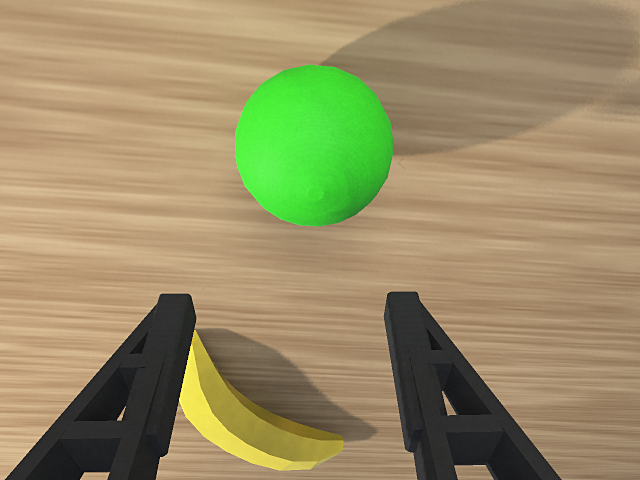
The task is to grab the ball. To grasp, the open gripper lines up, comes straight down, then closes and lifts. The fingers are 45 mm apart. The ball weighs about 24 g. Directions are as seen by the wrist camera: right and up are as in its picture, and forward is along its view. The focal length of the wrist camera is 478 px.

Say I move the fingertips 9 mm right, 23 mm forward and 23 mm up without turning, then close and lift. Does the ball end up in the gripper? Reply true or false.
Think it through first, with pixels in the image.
Open fingertips: [246, 214] and [403, 214]
Their height above the table: 27 mm
Way in: clear.
The fingers overlap it by 9 mm from their tips.
They meet a corner or a slope.
That's too steep for friction to hold.
Answer: false

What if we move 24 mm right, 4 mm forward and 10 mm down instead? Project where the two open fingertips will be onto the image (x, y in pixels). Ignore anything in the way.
[298, 344] and [481, 342]

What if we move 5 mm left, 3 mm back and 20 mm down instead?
[170, 395] and [367, 392]
